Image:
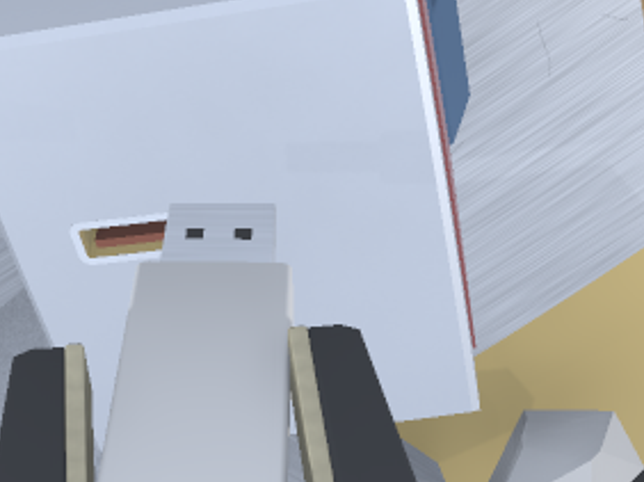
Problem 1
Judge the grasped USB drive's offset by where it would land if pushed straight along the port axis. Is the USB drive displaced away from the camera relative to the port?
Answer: No
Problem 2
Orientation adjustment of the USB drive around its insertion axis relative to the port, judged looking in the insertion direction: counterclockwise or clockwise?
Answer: counterclockwise
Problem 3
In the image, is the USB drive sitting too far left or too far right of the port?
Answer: Right
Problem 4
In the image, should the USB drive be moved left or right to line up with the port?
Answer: Left
